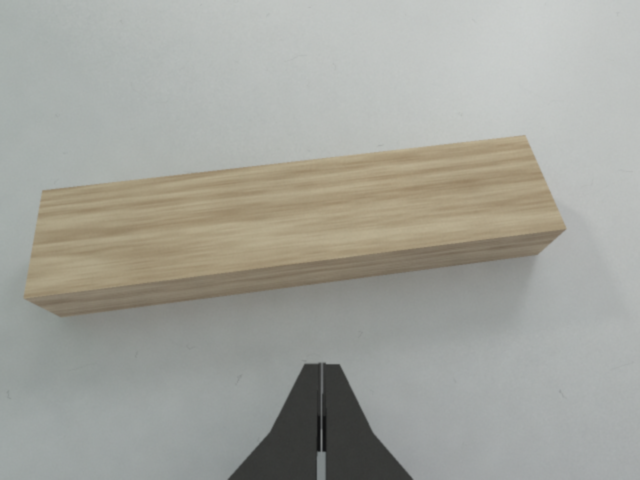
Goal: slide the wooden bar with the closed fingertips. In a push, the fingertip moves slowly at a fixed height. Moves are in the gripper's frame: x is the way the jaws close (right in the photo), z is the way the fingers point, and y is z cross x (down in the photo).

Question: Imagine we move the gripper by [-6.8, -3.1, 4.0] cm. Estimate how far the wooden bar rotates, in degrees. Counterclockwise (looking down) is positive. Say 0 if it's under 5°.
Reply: -17

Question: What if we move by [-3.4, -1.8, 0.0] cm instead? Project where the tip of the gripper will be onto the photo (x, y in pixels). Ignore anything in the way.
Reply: [188, 325]
